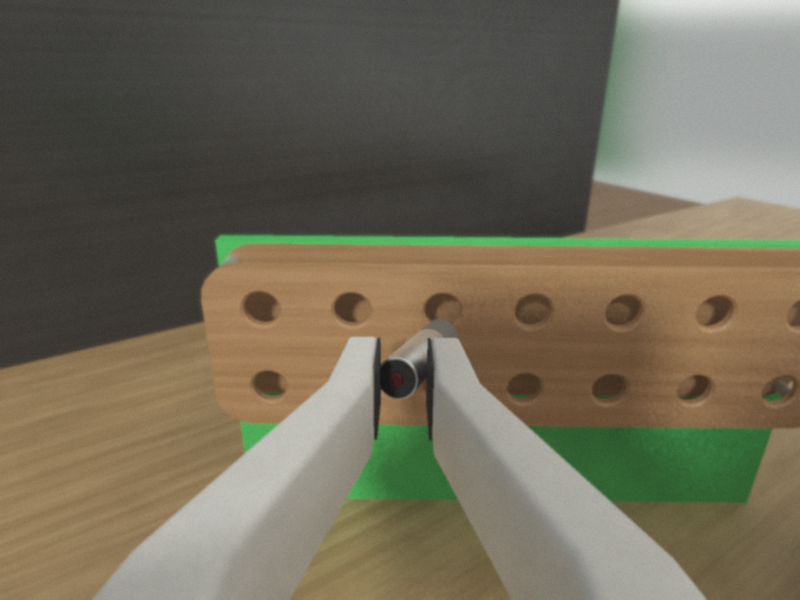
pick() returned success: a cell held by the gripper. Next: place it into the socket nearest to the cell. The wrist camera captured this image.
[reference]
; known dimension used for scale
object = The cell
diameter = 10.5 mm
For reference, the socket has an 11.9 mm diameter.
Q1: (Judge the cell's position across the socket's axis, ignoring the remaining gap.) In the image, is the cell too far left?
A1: Yes
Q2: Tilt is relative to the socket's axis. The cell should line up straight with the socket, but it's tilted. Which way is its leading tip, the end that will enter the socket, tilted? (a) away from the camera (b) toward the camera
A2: a
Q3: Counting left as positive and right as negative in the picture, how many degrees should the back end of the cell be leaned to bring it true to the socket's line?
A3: -15.3°
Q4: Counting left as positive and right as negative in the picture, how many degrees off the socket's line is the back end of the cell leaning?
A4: 15.3°
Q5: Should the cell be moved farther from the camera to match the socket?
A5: No
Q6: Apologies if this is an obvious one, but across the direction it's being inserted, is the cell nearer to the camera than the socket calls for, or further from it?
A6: further
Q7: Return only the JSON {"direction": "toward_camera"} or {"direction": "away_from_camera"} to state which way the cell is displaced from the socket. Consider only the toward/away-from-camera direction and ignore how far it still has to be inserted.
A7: {"direction": "away_from_camera"}
